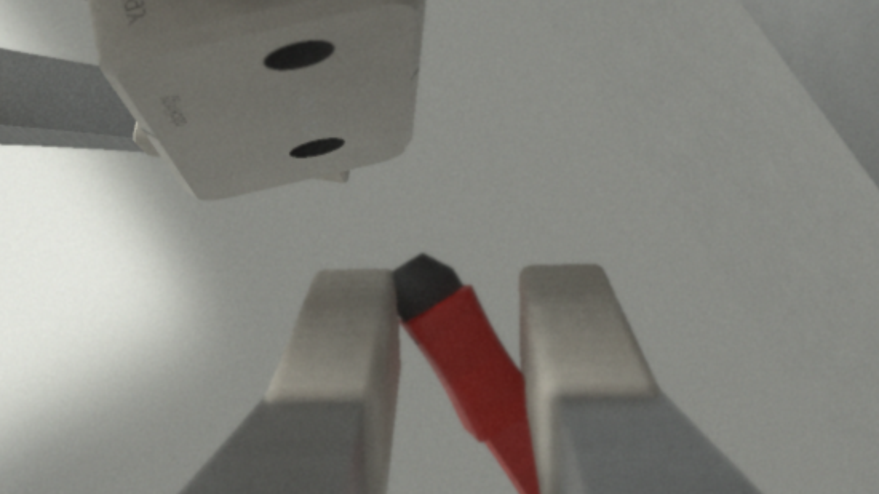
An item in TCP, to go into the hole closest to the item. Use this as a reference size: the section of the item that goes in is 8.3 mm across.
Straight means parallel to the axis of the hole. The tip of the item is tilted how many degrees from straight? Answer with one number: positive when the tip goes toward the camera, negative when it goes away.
+12°

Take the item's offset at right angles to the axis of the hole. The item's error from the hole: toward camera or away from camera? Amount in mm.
Away from camera, 2 mm.

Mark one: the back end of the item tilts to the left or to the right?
right

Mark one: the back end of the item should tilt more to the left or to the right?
left

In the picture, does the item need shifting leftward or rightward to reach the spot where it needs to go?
It needs shifting leftward.

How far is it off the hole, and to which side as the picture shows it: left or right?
7 mm to the right
